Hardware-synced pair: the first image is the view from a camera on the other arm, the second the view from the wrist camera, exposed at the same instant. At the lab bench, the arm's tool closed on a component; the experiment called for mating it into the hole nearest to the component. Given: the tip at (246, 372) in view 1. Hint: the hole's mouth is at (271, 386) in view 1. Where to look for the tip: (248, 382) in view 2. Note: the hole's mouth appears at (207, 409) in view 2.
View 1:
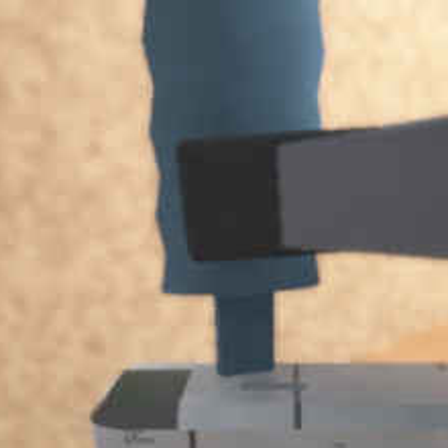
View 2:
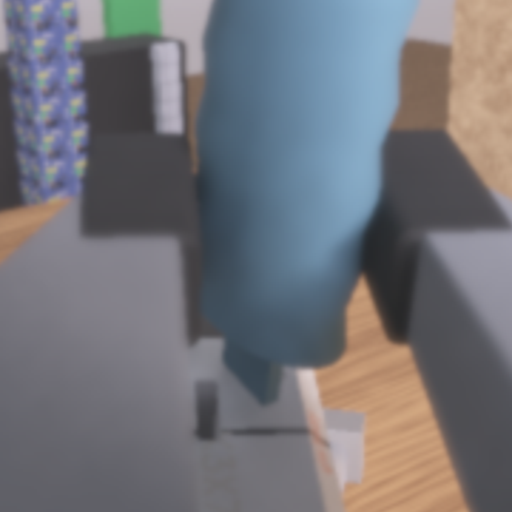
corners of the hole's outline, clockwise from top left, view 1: (238, 383), (305, 383), (306, 389), (237, 389)
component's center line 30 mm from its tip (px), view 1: (236, 17)
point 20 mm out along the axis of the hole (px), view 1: (269, 157)
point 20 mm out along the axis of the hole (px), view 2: (212, 193)
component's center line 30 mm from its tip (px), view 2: (298, 35)
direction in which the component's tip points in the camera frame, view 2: [-0.07, 0.86, 0.50]
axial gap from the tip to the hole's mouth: 0 mm
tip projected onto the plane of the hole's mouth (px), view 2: (248, 384)
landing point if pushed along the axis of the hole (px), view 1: (246, 374)

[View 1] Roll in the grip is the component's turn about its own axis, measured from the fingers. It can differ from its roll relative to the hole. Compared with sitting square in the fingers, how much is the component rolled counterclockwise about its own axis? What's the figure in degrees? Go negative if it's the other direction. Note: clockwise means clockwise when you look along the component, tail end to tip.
30

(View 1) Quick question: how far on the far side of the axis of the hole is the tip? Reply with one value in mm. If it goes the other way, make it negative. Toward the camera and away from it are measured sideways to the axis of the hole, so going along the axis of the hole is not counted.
4

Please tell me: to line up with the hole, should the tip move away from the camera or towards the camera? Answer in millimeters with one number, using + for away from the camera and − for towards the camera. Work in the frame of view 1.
-4

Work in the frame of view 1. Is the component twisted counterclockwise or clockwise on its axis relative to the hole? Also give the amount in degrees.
counterclockwise, 30 deg

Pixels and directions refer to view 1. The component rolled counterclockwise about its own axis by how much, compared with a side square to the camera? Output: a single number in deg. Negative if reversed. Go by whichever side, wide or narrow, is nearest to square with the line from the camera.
26

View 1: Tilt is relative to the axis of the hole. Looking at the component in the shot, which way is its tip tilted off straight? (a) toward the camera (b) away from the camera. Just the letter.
a

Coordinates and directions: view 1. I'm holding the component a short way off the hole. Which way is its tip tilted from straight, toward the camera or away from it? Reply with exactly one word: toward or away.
toward

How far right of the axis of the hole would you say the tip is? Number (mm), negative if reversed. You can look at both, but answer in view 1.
-3

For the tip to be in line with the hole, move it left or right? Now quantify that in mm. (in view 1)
right, 3 mm
